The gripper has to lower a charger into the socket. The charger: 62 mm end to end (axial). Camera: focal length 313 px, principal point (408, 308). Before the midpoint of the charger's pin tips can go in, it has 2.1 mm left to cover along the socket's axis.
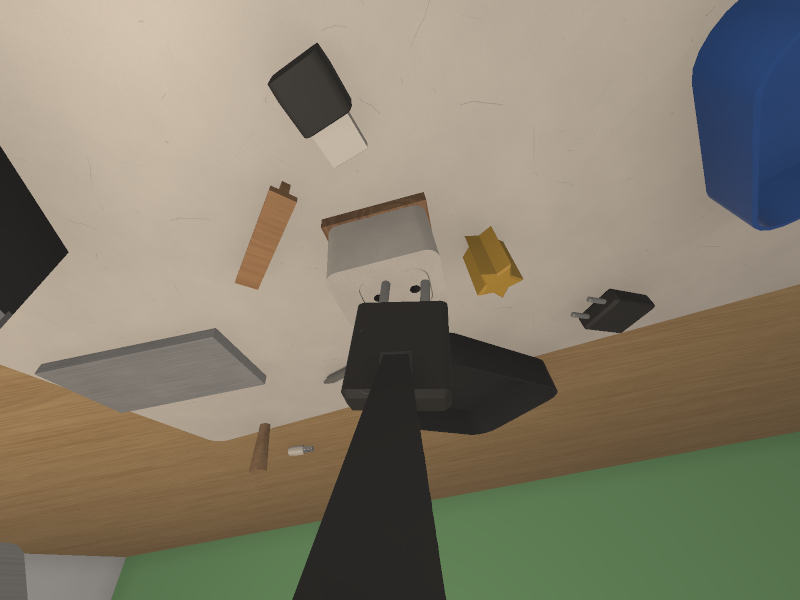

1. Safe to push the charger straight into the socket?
Not yet. Tilt the charger's rear end 10 degrees right, pivoting on its tip. Turn it 7 degrees counterclockwise, as seen from its rear end. Shift the charger 5.0 mm left and 9.1 mm away from the camera. Then guide it straight in.
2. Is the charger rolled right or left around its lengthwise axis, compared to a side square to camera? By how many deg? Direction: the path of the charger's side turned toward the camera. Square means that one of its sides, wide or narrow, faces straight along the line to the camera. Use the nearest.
Left, 8 degrees
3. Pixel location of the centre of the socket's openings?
(397, 293)
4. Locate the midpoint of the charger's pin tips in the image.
(405, 282)
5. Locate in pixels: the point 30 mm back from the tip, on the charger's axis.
(402, 332)
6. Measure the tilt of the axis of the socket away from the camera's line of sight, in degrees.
47 degrees
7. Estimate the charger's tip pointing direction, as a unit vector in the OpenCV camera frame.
[0.04, -0.75, 0.66]
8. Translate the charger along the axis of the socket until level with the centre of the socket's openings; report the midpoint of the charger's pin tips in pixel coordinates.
(404, 279)
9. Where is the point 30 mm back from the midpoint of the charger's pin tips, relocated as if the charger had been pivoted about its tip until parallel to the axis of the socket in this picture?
(414, 331)
